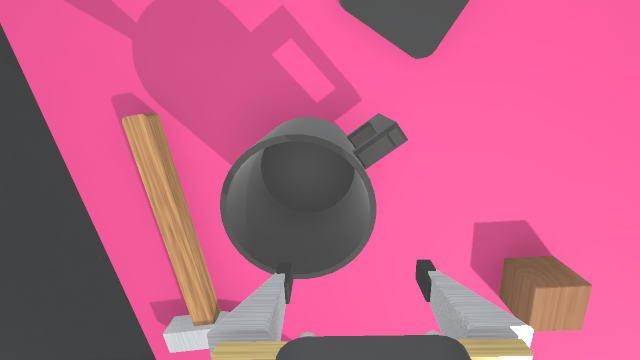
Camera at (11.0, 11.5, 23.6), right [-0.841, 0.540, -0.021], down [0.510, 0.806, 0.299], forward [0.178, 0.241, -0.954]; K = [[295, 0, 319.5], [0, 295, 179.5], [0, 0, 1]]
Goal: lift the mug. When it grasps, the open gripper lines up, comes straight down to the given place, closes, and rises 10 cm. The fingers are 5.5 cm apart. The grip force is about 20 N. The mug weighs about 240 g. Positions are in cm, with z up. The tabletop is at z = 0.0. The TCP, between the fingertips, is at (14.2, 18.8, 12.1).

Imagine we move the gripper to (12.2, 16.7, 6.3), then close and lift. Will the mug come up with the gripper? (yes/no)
yes

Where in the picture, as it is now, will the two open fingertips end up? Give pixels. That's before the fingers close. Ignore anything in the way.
(311, 175) and (402, 173)
